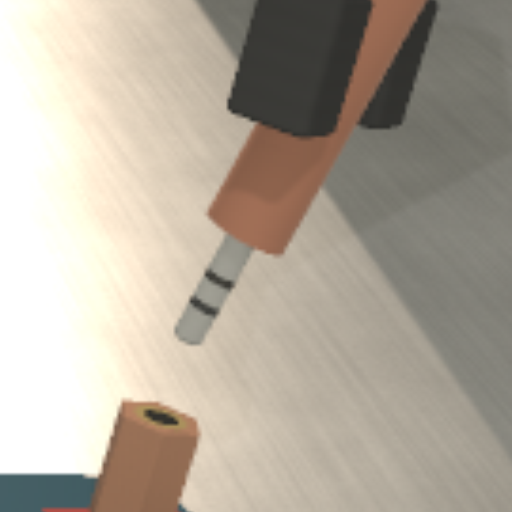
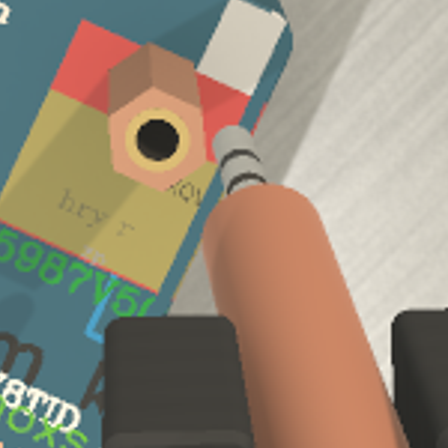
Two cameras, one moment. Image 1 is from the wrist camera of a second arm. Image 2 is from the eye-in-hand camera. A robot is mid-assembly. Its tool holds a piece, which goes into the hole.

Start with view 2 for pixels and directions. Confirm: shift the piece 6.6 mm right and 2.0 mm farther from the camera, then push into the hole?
No. That move goes the wrong way. Swing the piece's tail end 4.0° left and 10.9° closer to the camera, pivoting on its leading end. Move the piece 6.6 mm left and 2.0 mm farther from the camera. Then guide it straight in.
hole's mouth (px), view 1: (160, 417)
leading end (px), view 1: (185, 339)
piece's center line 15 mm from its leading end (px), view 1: (249, 225)
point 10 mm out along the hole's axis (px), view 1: (186, 334)
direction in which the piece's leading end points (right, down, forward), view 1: [-0.47, 0.85, 0.25]
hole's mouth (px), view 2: (157, 139)
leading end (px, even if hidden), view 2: (231, 140)
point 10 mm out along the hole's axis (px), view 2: (160, 184)
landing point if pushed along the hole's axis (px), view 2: (225, 109)
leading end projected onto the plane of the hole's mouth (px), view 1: (167, 399)
